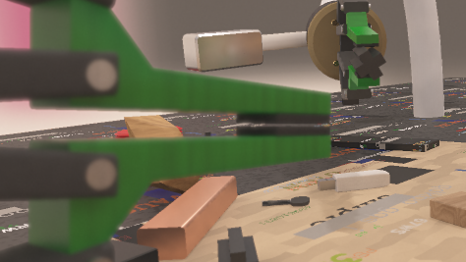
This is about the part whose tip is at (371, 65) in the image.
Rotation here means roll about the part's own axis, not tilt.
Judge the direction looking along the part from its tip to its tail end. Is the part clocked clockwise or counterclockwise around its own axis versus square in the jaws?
Counterclockwise
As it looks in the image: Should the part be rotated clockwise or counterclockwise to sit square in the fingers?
Clockwise
